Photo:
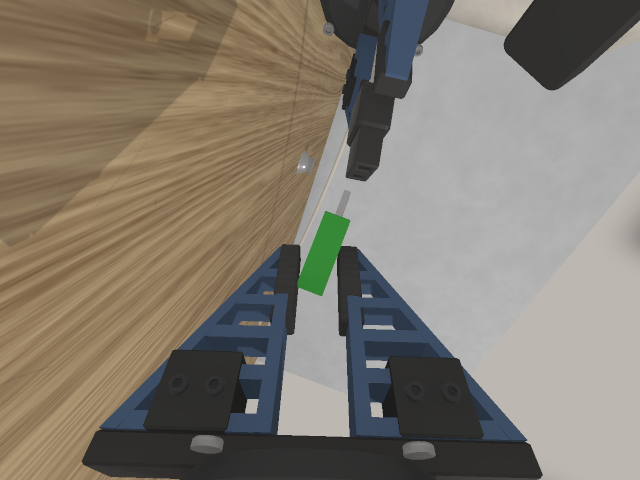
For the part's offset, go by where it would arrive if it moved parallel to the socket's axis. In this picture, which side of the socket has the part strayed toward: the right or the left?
It has strayed toward the left.
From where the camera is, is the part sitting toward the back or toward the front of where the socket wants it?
back
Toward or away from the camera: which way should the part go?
Toward the camera
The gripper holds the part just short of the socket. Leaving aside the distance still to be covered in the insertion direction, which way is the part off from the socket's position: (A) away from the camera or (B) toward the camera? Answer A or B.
A
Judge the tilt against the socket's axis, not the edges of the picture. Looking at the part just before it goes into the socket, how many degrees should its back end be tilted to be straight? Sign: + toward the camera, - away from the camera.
-3°
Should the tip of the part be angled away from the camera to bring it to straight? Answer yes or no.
no
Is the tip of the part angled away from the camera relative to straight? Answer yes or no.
yes
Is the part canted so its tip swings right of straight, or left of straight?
Right
